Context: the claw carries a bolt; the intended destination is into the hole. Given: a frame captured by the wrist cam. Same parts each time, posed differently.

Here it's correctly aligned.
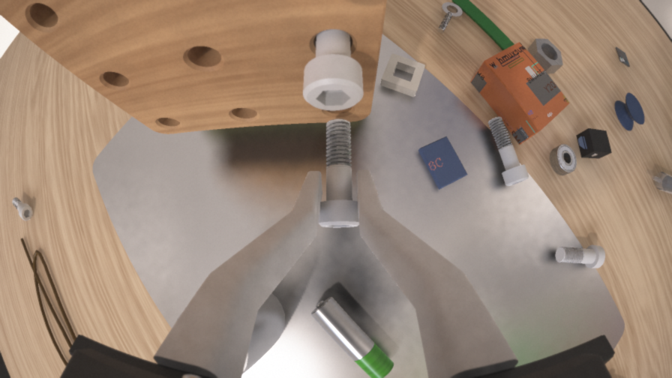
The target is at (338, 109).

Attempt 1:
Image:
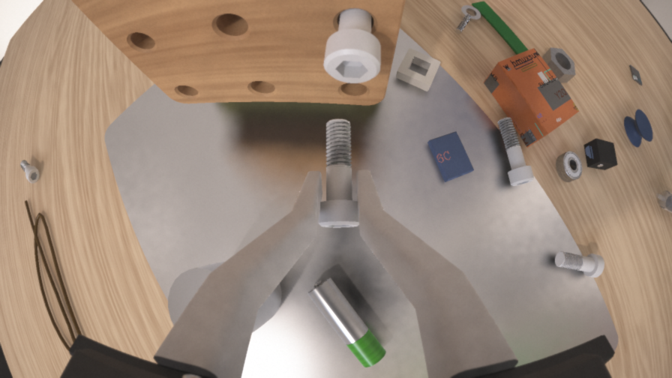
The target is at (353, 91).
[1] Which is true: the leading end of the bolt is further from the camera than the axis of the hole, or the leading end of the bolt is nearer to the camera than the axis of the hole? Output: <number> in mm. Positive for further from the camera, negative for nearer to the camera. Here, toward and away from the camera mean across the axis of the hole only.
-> -0.2

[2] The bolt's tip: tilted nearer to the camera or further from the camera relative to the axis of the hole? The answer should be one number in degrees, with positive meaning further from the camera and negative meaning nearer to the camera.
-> 0

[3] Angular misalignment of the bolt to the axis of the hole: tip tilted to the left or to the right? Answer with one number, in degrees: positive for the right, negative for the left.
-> -5

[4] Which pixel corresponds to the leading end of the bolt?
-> (338, 123)

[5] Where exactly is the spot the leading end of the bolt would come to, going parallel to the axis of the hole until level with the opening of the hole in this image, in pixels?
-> (341, 90)

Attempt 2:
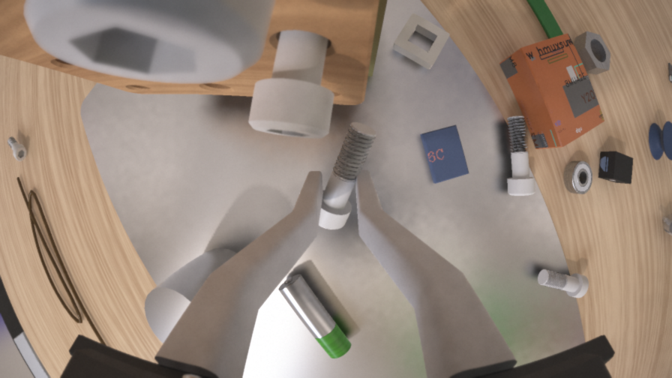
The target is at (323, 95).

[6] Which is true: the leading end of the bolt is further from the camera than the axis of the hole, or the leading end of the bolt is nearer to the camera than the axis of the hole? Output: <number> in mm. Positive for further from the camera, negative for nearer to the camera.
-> 2.2

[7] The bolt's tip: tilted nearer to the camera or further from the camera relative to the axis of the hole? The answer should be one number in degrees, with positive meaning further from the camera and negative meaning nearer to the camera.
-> -27

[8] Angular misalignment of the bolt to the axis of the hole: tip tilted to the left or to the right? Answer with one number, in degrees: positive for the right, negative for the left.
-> 12

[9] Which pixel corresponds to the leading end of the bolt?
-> (364, 128)

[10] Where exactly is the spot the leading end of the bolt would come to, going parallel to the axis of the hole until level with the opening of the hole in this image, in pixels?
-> (367, 102)
